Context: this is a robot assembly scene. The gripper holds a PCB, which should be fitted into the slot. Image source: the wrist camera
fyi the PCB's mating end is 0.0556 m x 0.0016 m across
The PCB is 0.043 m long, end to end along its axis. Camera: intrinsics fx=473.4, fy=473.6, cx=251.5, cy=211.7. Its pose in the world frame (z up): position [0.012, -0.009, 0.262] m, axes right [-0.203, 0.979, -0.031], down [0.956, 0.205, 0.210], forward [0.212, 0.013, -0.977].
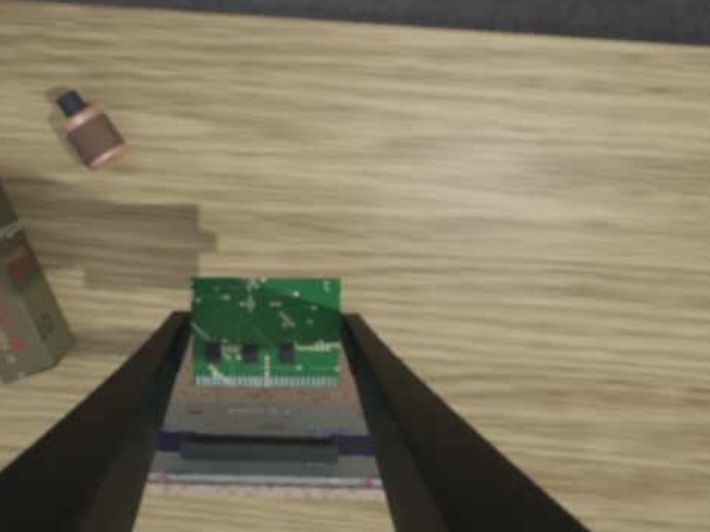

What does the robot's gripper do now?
Swing the PCB's rear end 2° towards the camera, pivoting on its leading end. Shift the PCB 0.0022 m left and 0.0023 m towards the camera. Then push it straight in.
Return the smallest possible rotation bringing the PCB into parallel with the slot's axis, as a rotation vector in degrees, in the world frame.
[0, 2, 0]
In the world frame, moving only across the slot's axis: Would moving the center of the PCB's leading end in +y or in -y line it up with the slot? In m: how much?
-y, 0.0021 m
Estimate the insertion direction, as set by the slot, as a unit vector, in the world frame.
[0.98, 0.20, 0.00]
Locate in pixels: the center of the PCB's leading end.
(265, 385)
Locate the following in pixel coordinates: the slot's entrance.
(259, 440)
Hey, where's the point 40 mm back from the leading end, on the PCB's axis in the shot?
(265, 285)
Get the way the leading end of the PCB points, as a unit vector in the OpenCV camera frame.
[0.01, 0.98, 0.17]
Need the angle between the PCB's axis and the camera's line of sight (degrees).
60°
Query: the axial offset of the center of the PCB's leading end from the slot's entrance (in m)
0.0221 m
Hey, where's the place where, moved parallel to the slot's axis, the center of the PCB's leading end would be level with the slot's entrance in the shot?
(264, 436)
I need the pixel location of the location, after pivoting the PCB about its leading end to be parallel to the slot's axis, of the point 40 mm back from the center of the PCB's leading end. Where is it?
(266, 287)
